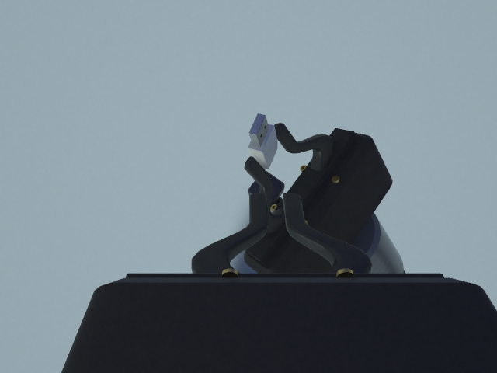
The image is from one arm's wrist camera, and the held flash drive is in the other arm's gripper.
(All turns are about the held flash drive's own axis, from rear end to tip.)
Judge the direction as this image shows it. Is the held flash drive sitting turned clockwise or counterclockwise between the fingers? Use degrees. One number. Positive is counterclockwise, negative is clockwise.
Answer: 15.2
